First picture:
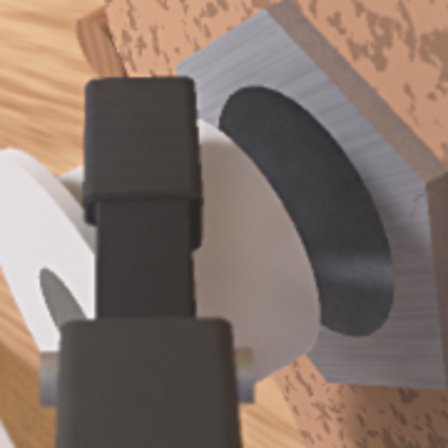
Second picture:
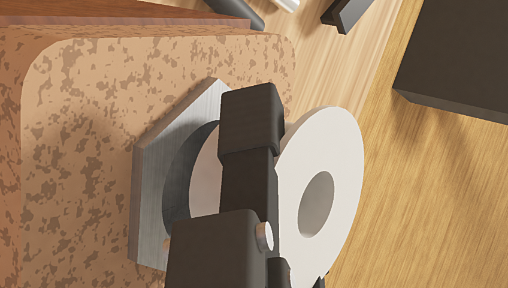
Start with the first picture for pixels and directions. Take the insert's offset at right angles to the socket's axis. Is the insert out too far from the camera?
Yes

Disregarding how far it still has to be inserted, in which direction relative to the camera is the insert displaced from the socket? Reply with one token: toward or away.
away

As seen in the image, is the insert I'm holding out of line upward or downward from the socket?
upward

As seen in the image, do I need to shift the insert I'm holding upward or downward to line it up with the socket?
downward
